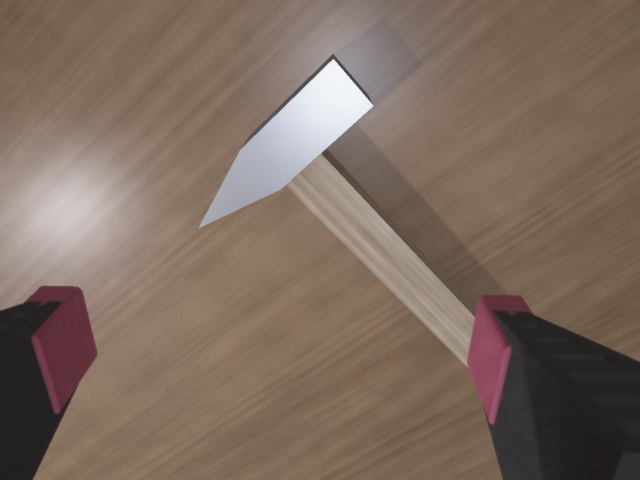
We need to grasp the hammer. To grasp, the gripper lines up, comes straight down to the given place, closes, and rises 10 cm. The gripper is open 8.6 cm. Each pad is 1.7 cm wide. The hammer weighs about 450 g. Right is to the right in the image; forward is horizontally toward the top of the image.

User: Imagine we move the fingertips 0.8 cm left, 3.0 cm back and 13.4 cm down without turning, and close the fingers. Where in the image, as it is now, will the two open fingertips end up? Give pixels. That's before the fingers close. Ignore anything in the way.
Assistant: (206, 214) and (377, 217)

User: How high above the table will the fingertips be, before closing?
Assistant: 1.4 cm

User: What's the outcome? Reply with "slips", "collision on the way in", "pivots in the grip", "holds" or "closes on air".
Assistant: collision on the way in
